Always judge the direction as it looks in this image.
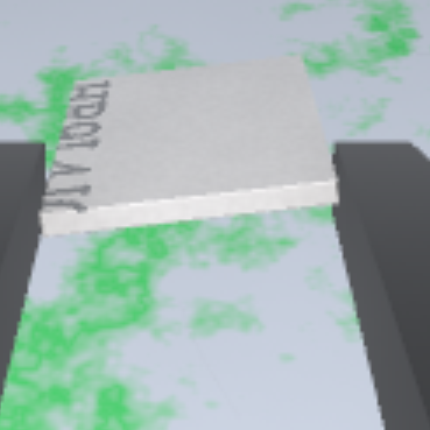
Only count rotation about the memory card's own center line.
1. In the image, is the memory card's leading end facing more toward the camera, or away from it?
Away
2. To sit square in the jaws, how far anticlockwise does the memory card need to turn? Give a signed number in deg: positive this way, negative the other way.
-7
